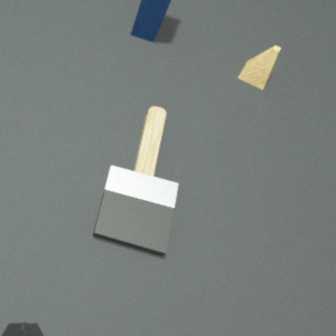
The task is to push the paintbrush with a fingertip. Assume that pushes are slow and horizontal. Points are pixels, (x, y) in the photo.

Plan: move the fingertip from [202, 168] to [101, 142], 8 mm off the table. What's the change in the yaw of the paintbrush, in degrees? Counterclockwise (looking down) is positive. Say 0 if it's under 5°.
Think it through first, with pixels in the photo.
In the photo, it goes mostly left.
The center of mass is at [140, 187].
The push's line passes above the center of mass.
Pushing left, above the center of mass, turns it counterclockwise.
Answer: 46
